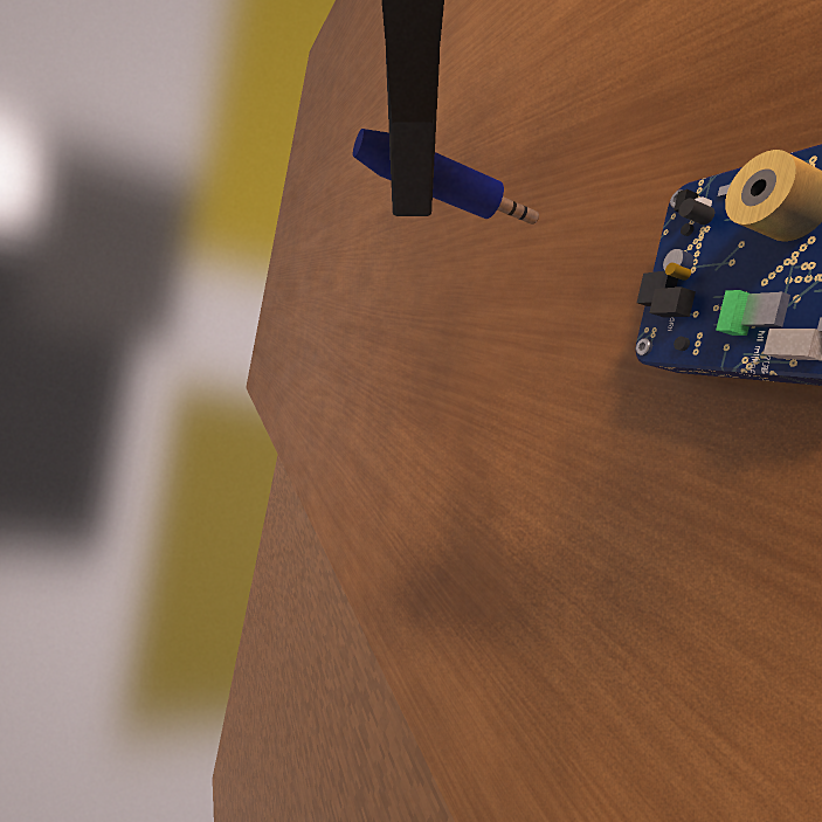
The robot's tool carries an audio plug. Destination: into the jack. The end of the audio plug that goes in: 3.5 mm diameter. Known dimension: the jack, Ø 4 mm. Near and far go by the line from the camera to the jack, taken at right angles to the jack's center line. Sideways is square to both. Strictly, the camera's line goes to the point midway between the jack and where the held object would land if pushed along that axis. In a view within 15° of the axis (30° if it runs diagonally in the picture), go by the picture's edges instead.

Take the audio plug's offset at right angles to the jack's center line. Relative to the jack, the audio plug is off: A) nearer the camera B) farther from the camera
B

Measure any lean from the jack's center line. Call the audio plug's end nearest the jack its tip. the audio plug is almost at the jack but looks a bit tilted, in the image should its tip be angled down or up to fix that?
its tip should be angled up.

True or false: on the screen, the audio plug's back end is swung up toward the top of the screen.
True

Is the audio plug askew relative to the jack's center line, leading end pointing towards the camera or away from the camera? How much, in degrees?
away, 1.2°
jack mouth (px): (758, 187)
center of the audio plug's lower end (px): (535, 218)
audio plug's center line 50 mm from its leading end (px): (361, 144)
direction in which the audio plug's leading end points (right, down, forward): [0.89, 0.18, 0.43]
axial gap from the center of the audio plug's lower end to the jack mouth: 40.8 mm
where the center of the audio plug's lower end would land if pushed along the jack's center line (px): (650, 259)
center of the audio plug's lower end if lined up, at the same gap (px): (631, 127)
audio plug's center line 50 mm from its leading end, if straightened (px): (357, 154)
